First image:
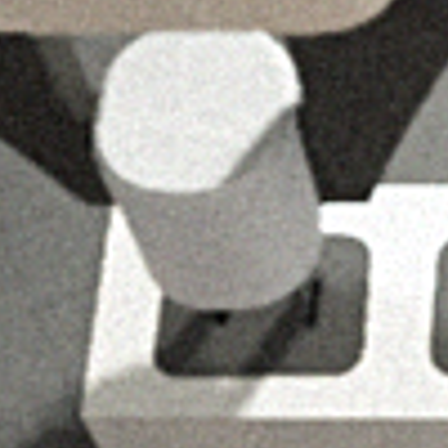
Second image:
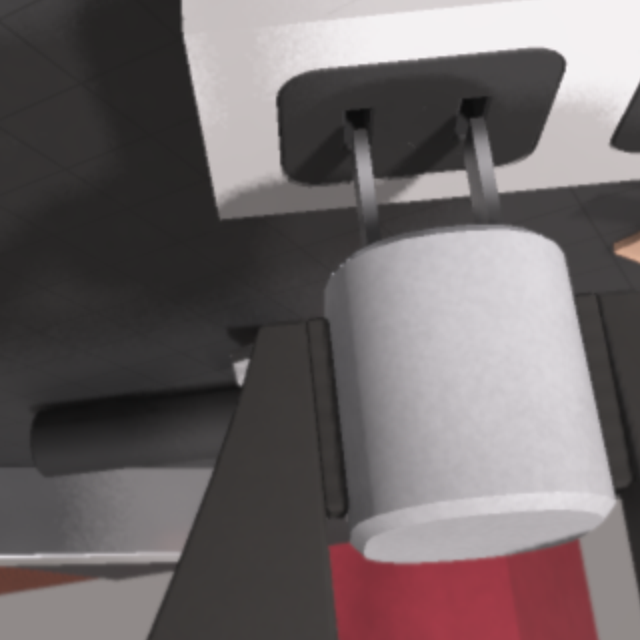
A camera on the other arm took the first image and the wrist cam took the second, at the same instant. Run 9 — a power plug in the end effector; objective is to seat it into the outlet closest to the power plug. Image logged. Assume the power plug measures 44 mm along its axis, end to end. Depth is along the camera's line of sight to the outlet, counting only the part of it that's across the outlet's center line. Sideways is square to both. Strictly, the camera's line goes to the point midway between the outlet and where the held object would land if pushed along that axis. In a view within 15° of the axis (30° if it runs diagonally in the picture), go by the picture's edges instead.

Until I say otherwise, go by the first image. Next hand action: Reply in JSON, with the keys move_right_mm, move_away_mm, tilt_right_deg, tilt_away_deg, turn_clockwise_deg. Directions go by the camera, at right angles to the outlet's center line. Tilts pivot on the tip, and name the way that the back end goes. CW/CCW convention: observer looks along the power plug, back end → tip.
{"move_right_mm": 0.1, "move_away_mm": -0.1, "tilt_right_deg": 0, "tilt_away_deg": 0, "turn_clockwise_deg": 0}

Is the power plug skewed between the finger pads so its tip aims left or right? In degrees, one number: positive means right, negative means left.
0
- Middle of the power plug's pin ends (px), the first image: (260, 297)
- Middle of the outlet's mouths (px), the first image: (263, 303)
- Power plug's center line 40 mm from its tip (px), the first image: (199, 127)
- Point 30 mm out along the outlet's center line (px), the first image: (219, 183)
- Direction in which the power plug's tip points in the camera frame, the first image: [0.01, 0.46, 0.89]
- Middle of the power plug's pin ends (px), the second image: (415, 136)
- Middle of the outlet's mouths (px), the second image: (413, 124)
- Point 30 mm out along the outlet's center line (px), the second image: (453, 379)
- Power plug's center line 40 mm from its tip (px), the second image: (471, 493)
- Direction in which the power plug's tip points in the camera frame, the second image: [-0.07, -0.92, 0.38]
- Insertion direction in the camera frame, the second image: [-0.07, -0.93, 0.37]
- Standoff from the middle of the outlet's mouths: 2 mm
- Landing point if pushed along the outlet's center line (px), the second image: (413, 123)
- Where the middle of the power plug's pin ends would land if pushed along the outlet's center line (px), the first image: (263, 303)
